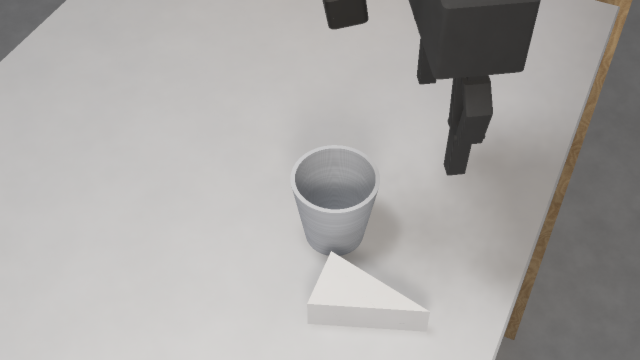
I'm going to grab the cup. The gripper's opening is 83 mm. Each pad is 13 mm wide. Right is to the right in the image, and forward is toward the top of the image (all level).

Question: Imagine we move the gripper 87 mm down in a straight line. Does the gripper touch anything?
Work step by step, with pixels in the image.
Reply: Path of the gripper's tip: (439, 121) to (428, 197)
Height above the table: 126 mm to 38 mm
Nothing is in the way.
Answer: No.
